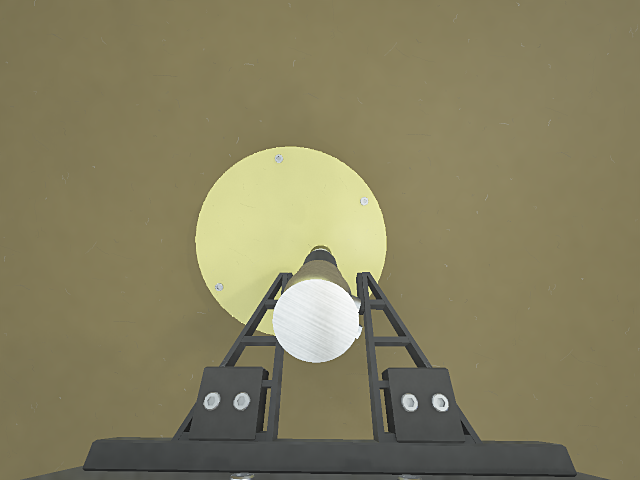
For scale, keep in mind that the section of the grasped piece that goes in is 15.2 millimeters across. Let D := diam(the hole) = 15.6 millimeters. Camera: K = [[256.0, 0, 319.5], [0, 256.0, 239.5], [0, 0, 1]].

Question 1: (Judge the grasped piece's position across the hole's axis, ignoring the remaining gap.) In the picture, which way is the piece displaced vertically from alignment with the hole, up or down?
Up
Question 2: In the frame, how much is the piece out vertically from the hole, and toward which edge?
1.7 mm, toward the top edge
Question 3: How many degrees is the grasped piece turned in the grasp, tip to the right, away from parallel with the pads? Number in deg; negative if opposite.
0
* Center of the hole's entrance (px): (320, 256)
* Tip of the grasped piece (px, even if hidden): (320, 261)
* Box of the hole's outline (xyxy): [309, 245, 332, 268]
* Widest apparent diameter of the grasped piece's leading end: 21 px
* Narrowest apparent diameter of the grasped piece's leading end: 21 px
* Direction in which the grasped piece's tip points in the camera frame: [0.02, -0.10, 0.99]
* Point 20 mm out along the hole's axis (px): (320, 261)
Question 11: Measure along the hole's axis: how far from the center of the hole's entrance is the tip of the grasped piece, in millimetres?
Unclear when looking along the axis: about 17 to 35 mm. A side view would settle it.
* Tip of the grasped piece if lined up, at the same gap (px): (320, 264)
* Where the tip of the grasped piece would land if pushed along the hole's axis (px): (321, 254)
